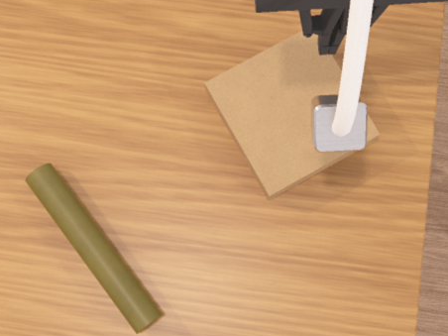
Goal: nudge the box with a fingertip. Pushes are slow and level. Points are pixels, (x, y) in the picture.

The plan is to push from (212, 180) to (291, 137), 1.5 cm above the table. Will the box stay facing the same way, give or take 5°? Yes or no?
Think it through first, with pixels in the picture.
In the picture, it goes mostly right.
The center of mass is at (290, 112).
The push's line passes below the center of mass.
Pushing right, below the center of mass, turns it counterclockwise.
Answer: No
